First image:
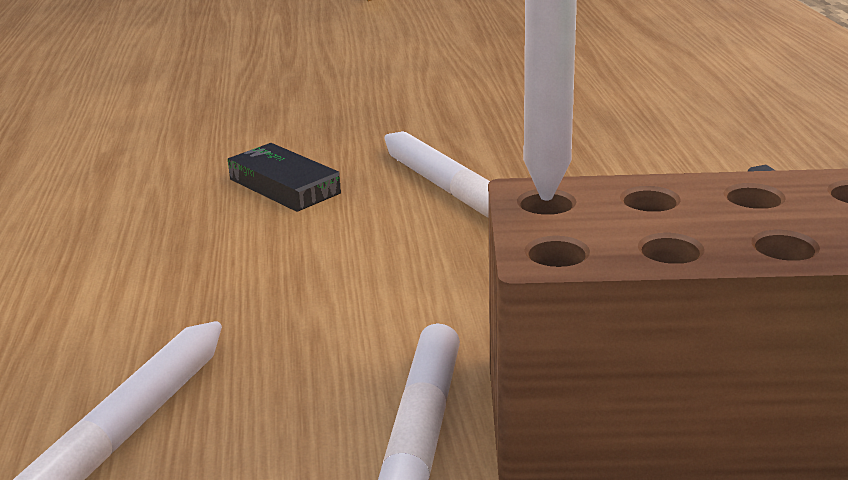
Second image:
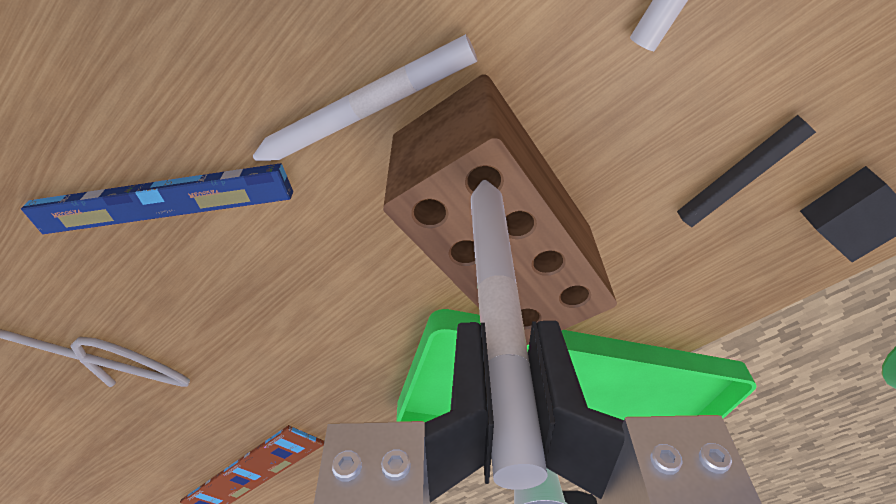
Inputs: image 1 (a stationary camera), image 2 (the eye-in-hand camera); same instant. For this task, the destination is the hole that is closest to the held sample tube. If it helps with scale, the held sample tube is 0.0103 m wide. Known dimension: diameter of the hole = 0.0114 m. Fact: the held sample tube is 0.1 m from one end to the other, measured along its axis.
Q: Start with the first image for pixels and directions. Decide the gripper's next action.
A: It's lined up and straight, so guide it straight in.
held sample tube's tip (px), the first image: (546, 197)
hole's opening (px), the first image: (546, 201)
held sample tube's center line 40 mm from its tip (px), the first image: (550, 19)
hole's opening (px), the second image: (484, 181)
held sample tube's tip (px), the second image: (484, 183)
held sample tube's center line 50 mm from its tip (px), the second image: (497, 289)
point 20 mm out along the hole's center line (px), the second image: (488, 217)
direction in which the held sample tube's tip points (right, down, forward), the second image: [-0.01, -0.65, 0.76]
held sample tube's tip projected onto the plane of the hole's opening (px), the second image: (484, 181)
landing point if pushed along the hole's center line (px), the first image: (546, 201)
